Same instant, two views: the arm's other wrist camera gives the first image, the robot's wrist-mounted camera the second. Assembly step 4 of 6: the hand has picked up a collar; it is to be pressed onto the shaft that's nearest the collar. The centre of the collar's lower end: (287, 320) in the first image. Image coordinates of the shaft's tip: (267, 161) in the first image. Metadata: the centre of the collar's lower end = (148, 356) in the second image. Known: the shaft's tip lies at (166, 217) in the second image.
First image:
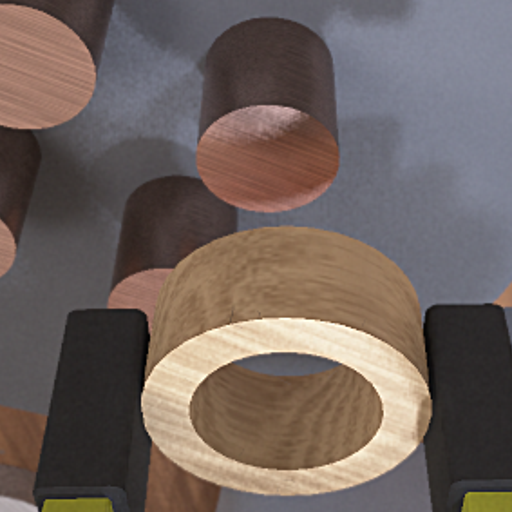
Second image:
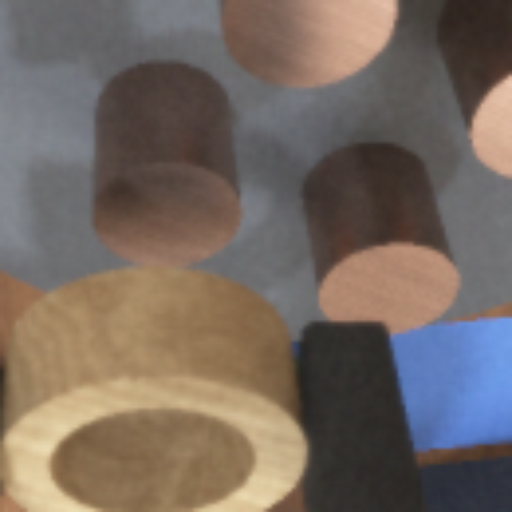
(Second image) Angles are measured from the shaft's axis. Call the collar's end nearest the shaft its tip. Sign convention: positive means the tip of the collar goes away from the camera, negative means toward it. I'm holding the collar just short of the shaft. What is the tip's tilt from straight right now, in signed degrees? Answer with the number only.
-2
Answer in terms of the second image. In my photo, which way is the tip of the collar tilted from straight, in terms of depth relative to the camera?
Toward the camera
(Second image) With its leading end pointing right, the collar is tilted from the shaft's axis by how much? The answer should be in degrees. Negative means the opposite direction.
-1
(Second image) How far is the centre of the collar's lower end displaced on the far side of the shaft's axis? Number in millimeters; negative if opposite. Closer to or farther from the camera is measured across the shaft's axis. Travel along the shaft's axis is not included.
-3.7
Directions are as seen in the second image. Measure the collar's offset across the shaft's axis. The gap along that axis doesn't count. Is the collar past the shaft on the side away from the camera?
No
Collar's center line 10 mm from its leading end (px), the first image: (286, 385)
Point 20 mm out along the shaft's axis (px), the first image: (265, 265)
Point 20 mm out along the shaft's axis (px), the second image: (170, 334)
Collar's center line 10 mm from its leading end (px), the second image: (151, 432)
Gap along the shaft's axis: 25.9 mm
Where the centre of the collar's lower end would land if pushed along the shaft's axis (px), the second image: (146, 198)
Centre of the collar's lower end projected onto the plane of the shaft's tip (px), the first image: (287, 179)
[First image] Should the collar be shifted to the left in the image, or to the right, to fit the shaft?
It should be shifted to the left.
